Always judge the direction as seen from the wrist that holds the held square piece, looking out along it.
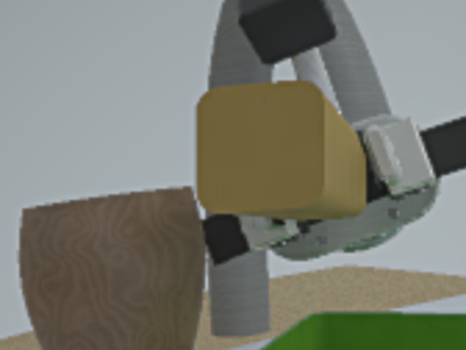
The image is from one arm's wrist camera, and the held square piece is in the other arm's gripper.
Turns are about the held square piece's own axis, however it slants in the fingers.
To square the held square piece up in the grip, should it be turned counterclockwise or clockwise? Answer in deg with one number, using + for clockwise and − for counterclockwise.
19.8
